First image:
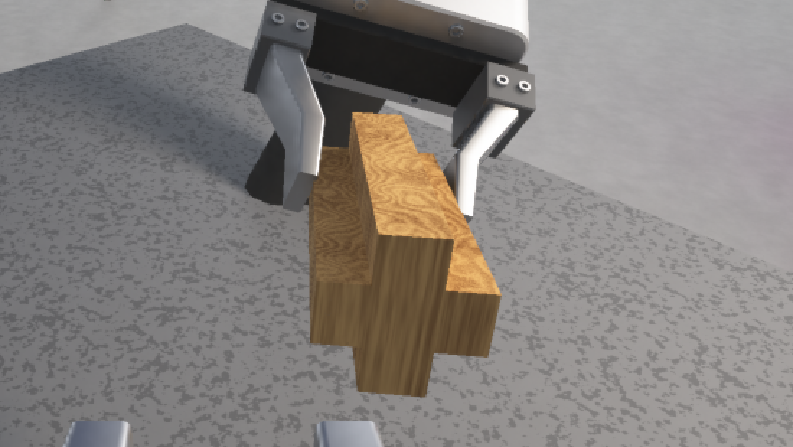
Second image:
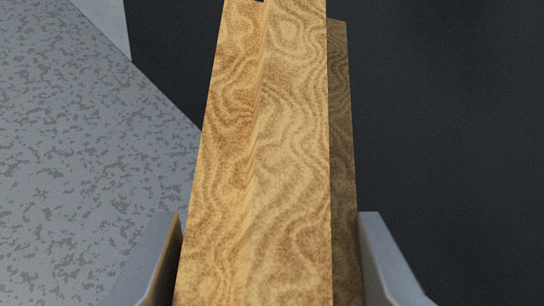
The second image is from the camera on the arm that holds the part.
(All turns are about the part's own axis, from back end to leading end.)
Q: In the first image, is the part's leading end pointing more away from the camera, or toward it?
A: toward

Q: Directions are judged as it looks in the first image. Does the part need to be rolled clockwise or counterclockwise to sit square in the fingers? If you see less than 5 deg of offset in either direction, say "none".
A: clockwise
